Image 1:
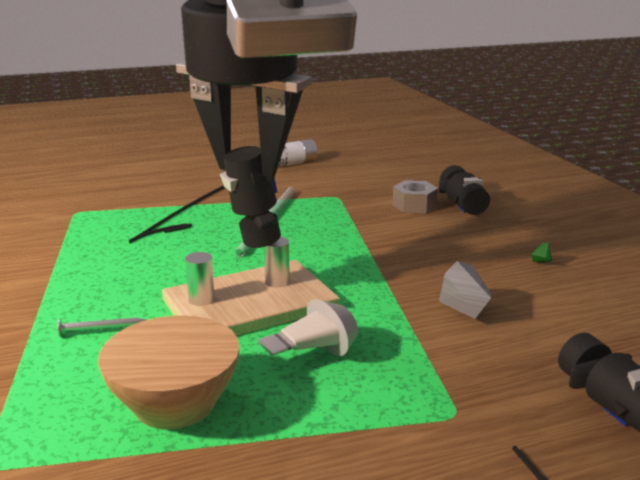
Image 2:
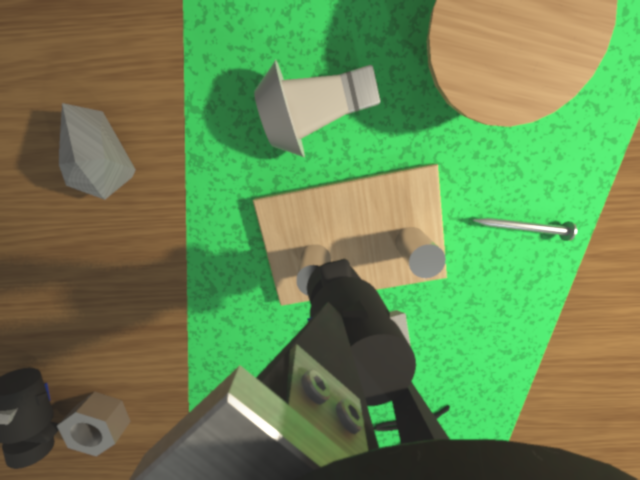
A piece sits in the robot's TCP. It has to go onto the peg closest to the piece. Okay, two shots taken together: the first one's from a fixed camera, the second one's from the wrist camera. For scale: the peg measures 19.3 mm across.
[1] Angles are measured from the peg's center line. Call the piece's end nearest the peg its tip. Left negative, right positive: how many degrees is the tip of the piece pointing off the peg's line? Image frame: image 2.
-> -10°

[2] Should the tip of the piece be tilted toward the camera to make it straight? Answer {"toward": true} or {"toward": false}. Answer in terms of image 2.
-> {"toward": true}

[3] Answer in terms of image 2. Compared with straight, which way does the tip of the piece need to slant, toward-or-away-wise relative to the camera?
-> Toward the camera

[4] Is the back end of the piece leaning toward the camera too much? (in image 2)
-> Yes

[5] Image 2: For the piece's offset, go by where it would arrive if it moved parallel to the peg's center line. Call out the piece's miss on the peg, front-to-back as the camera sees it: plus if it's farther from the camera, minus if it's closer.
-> +1 mm

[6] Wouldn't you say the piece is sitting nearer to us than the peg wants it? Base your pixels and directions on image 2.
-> No

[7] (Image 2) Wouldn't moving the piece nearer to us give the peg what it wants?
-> Yes

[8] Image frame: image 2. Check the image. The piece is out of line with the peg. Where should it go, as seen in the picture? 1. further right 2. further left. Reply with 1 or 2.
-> 2
